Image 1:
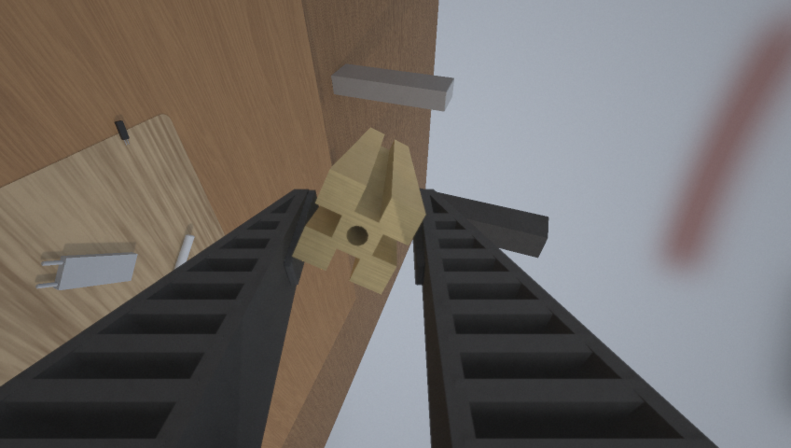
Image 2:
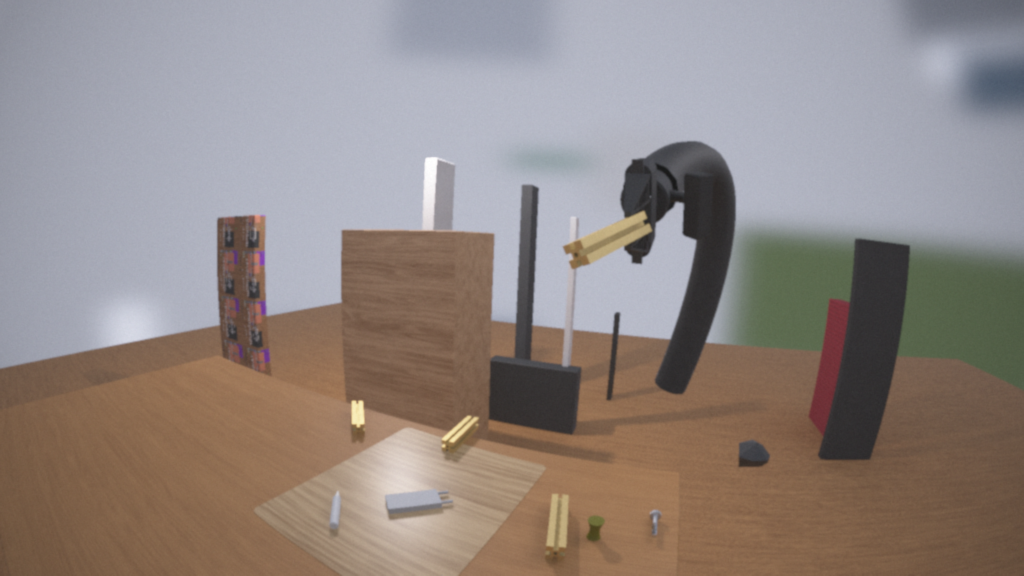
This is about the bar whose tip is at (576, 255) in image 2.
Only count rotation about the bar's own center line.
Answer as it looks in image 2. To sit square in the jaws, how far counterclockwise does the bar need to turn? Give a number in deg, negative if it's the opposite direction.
-26

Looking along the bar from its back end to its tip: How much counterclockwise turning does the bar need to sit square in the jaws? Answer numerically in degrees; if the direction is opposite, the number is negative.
26
